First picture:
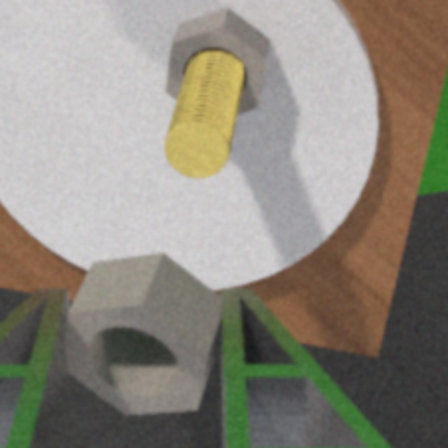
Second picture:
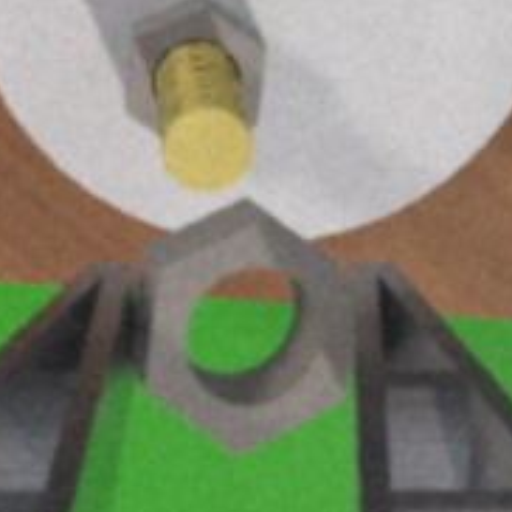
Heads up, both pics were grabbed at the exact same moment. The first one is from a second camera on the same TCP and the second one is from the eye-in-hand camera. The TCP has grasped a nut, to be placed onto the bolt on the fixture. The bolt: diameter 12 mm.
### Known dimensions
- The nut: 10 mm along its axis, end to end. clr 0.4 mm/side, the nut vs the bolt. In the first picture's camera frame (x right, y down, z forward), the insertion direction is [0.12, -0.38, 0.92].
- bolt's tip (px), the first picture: (196, 151)
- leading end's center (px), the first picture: (155, 307)
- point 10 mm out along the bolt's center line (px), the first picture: (189, 180)
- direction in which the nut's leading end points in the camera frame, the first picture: [0.26, -0.50, 0.83]
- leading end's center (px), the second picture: (231, 307)
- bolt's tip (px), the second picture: (207, 150)
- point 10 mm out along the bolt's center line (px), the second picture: (211, 177)
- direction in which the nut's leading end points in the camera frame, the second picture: [-0.26, 0.00, 0.97]
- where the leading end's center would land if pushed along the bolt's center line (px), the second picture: (207, 157)
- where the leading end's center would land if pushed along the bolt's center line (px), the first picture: (196, 147)
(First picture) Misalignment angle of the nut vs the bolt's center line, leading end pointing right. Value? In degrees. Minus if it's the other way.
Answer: 6.0
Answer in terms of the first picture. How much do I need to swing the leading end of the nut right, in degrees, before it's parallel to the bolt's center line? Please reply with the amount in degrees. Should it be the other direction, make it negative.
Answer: -6.0
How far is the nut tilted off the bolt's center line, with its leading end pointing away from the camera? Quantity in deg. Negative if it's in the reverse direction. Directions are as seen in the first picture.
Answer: -9.8
